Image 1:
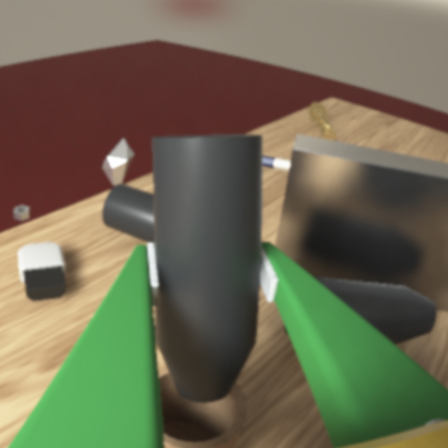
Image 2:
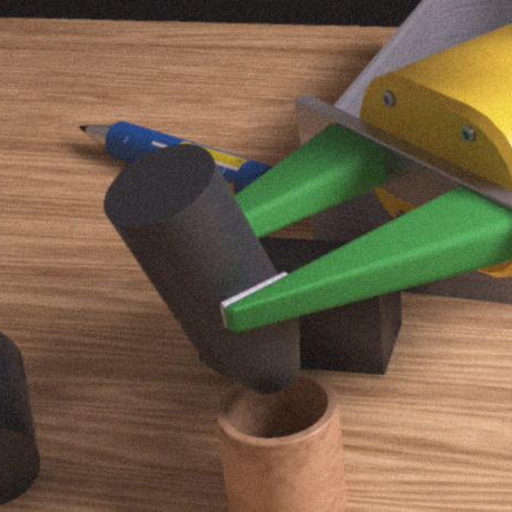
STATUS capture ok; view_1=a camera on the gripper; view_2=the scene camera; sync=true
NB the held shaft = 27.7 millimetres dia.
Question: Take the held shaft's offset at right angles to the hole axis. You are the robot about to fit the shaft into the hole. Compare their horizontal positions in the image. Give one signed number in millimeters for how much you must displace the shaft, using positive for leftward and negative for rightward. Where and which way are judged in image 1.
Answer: +2 mm
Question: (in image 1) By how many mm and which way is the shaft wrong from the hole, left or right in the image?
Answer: 2 mm right
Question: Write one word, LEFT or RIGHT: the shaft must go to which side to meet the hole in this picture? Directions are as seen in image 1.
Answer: LEFT
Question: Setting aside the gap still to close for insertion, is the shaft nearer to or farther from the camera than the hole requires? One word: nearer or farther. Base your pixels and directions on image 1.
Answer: nearer
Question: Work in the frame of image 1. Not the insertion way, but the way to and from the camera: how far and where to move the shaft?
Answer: 1 mm farther from the camera
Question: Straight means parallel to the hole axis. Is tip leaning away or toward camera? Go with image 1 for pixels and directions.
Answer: toward
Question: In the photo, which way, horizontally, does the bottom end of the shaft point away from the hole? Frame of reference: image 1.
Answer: Right
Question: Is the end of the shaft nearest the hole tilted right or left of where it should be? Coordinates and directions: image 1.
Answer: right
